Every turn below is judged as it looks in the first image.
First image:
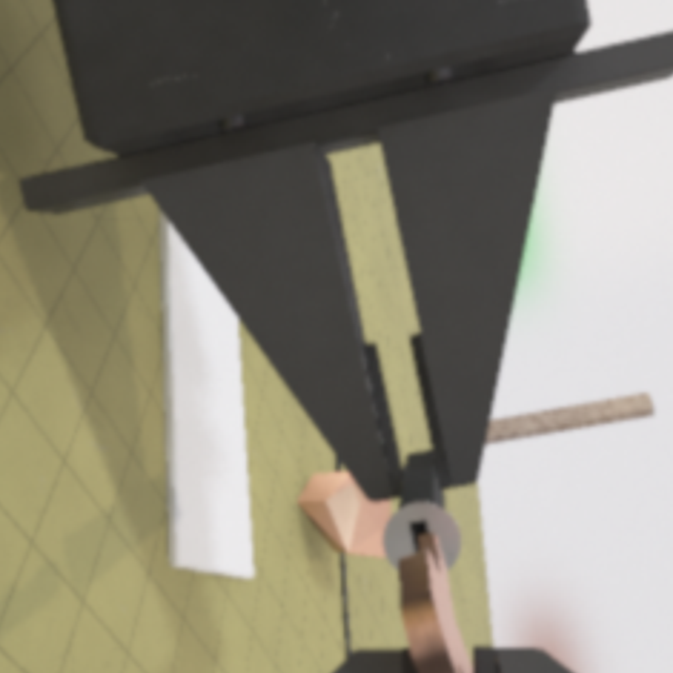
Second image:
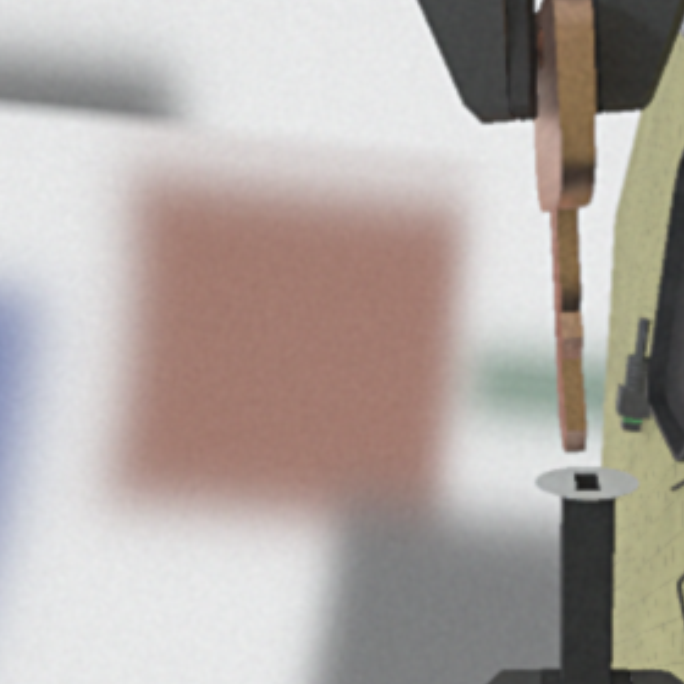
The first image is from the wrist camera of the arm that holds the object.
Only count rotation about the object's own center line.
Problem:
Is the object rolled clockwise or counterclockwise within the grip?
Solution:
Counterclockwise
